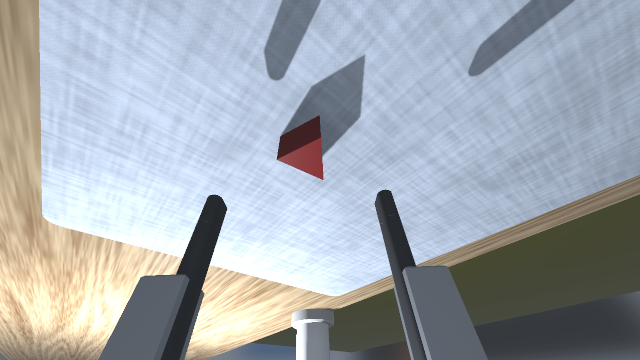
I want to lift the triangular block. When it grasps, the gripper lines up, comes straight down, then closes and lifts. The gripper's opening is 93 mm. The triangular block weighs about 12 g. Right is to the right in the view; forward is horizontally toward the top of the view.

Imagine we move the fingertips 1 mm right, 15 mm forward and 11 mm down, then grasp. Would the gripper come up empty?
Yes
